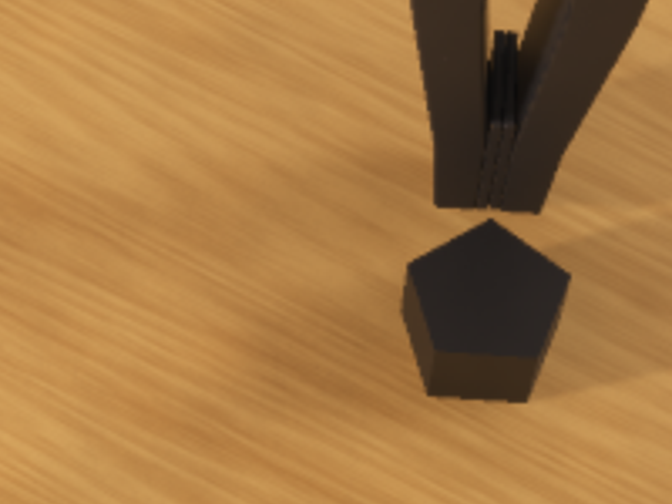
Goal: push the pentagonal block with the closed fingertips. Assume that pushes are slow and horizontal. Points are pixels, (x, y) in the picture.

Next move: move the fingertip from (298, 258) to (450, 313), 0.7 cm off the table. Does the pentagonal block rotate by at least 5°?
No.
